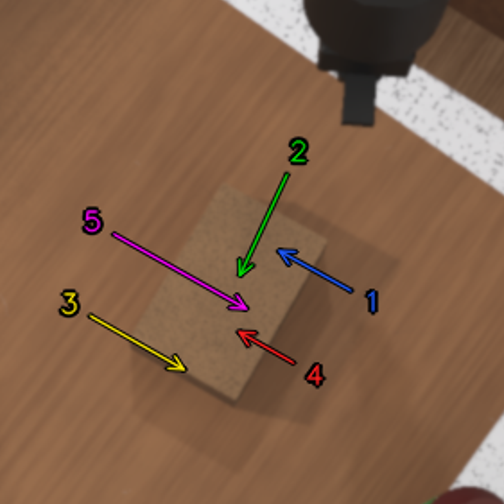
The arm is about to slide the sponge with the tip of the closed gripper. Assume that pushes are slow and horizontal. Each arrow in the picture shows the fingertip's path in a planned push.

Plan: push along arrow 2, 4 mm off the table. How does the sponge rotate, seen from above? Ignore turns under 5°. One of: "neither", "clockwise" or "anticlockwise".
neither
